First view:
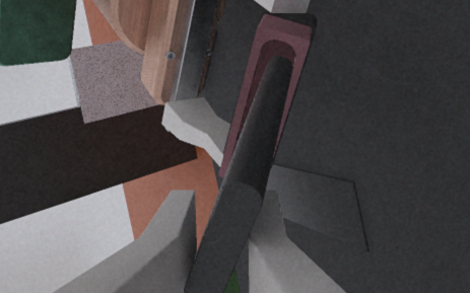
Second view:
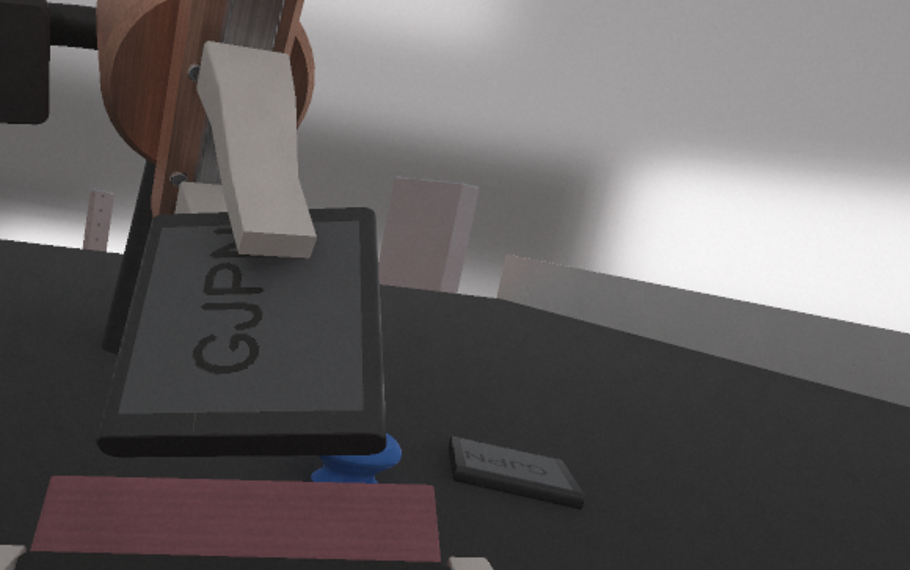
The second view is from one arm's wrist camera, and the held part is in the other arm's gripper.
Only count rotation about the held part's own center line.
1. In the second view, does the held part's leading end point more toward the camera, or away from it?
Toward
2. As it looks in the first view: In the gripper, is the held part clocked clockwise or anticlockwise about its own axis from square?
Clockwise
